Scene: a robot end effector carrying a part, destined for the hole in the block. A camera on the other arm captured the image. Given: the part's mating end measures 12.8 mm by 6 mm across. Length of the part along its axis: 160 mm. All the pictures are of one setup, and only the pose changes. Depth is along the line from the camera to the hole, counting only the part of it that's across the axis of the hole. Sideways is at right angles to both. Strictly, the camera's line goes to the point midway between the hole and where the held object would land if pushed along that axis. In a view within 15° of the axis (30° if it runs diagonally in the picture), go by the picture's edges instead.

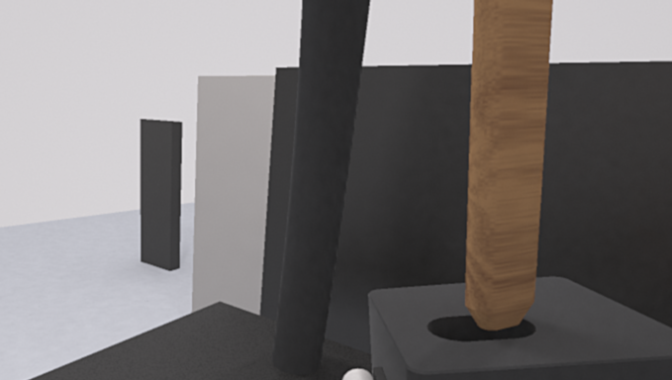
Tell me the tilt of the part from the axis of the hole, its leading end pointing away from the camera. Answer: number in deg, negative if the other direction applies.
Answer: 0

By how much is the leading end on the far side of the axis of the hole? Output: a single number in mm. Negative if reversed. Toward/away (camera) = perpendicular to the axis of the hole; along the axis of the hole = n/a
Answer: 1.4
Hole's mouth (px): [479, 326]
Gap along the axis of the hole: 0.3 mm

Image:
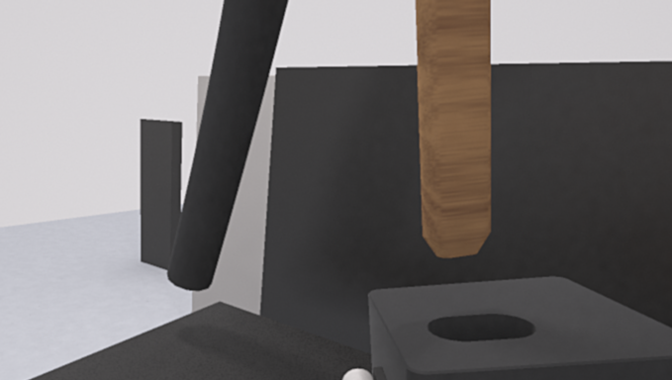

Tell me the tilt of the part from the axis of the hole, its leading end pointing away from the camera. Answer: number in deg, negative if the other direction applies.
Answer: 0

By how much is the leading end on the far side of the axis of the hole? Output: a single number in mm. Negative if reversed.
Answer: 6.8
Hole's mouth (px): [479, 326]
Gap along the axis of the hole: 11.4 mm

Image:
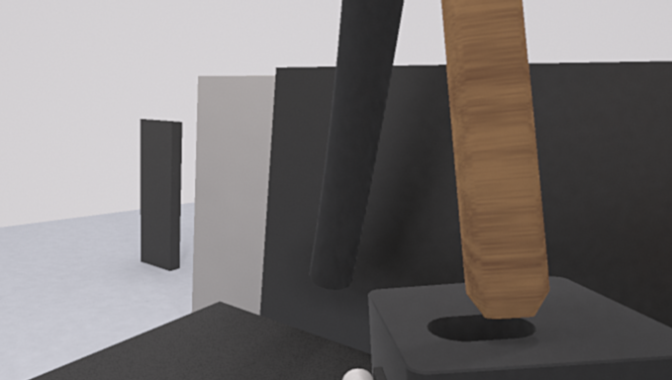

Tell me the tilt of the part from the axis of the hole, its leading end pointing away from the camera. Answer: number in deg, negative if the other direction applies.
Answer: -12

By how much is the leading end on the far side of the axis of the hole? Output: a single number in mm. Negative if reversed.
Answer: -2.2
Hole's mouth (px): [479, 326]
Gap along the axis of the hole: 3.2 mm

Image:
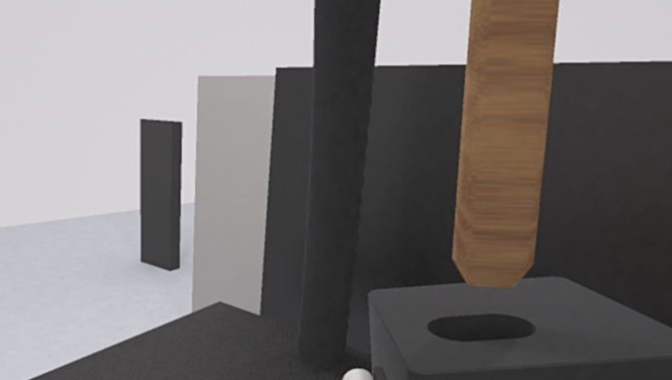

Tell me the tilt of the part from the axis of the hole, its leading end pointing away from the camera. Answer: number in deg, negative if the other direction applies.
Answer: -5

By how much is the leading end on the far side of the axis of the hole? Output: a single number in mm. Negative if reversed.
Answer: -0.9
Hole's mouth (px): [479, 326]
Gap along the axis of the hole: 8.2 mm

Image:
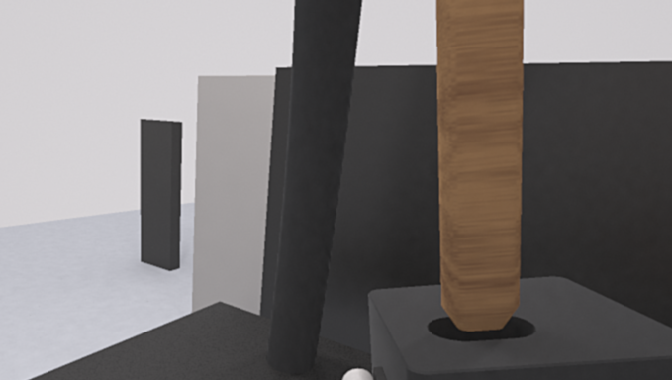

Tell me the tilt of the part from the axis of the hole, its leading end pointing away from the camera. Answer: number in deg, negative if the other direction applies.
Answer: 0

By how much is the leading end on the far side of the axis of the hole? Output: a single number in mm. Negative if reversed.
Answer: 0.0
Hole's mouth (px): [479, 326]
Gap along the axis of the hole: 0.1 mm

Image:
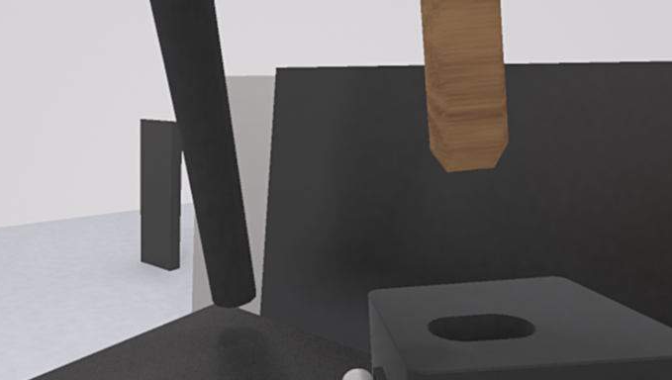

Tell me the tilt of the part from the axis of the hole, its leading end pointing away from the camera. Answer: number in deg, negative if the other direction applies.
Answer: -6

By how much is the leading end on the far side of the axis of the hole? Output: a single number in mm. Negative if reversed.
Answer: 2.9
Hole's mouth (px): [479, 326]
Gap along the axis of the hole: 27.2 mm

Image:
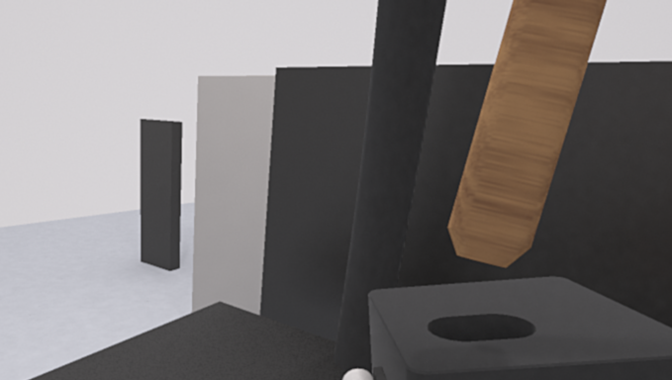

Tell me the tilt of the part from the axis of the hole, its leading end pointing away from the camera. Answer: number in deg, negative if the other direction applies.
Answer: -12

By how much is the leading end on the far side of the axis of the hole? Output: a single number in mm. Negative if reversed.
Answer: -3.9
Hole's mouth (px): [479, 326]
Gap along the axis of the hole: 12.9 mm
